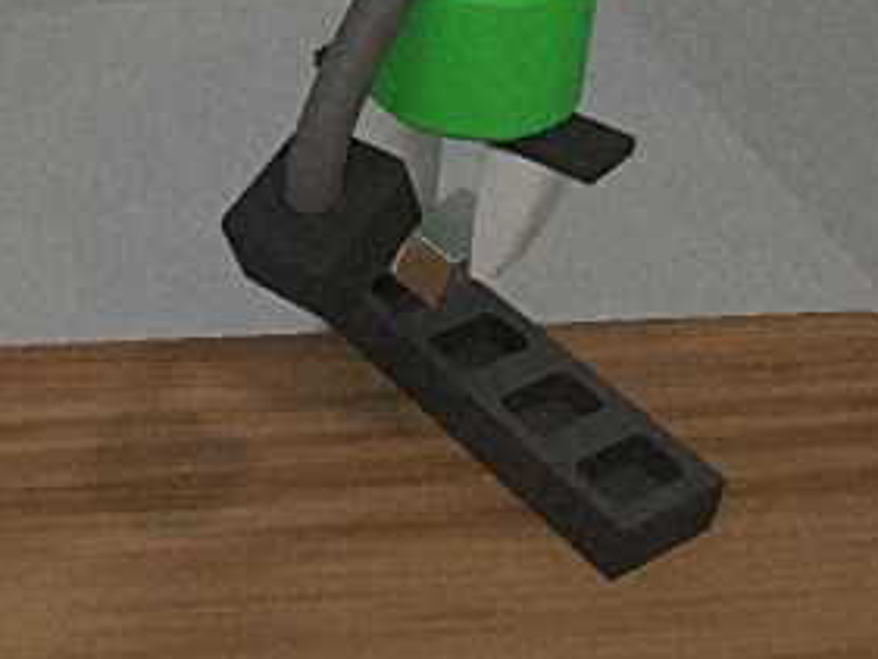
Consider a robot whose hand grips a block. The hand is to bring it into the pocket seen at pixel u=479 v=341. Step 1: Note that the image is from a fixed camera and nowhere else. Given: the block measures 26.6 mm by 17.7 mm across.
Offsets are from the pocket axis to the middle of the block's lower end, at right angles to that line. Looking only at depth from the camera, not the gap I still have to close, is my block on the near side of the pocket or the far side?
It's on the near side.
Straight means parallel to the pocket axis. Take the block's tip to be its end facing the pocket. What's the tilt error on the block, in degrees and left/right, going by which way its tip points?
11° left
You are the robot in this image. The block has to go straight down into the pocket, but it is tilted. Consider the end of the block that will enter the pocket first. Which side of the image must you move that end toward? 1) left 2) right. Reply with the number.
2
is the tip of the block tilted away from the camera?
yes
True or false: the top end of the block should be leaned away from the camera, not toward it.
True
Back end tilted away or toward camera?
toward
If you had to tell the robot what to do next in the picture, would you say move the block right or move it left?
I'd say move it right.
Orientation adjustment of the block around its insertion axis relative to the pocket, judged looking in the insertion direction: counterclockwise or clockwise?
clockwise
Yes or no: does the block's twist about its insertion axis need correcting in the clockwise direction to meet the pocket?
Yes
